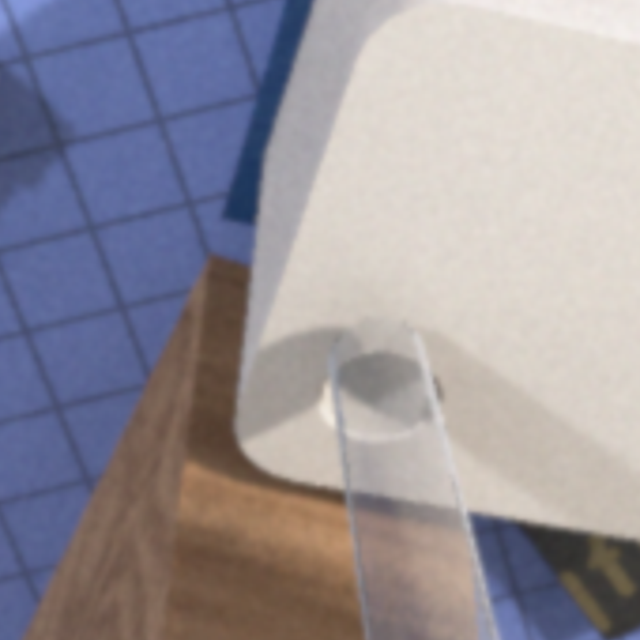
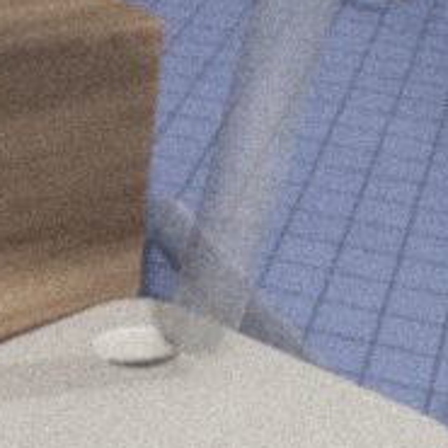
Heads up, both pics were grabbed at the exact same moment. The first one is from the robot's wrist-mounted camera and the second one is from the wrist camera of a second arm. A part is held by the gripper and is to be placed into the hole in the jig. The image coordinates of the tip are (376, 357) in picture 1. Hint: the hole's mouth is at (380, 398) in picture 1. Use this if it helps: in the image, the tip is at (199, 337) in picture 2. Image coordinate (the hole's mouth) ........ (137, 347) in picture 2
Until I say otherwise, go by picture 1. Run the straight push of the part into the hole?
No. Tilt the part's tail end 6 degrees left and 16 degrees away from the camera, pivoting on its tip. Move the part 9.6 mm away from the camera. Then guide it straight in.
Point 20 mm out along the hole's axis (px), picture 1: (377, 567)
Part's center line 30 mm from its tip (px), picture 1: (413, 548)
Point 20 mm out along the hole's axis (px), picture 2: (138, 216)
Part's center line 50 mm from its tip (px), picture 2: (287, 28)
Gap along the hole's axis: 3.8 mm
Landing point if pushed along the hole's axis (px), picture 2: (198, 362)
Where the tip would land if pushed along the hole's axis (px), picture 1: (376, 328)
